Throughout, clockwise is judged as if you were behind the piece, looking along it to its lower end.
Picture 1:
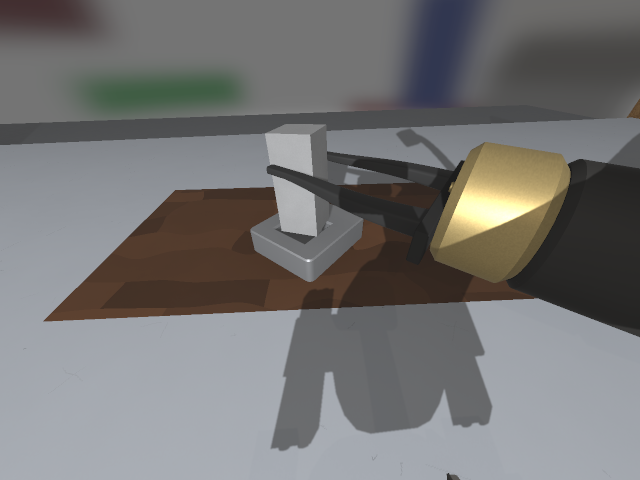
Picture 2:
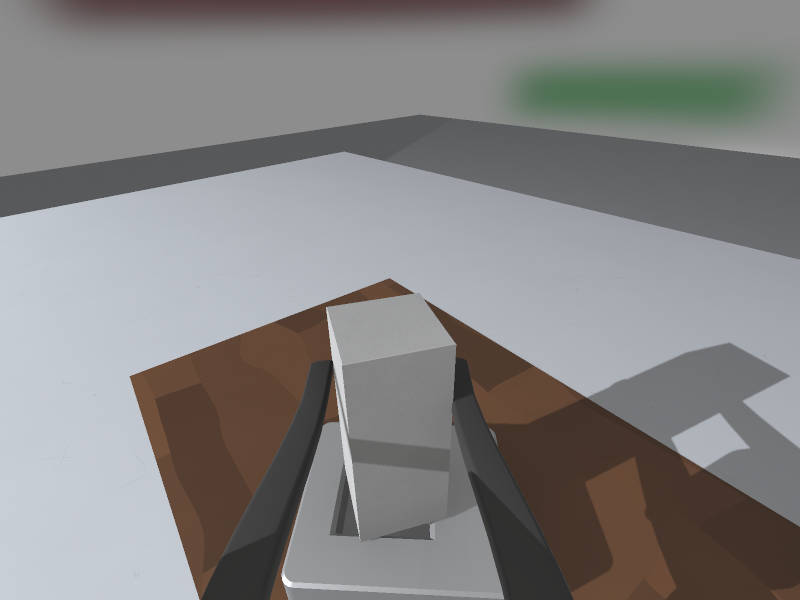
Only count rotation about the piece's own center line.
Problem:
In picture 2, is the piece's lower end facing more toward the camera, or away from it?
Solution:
away
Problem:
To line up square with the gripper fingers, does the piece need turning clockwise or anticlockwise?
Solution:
clockwise
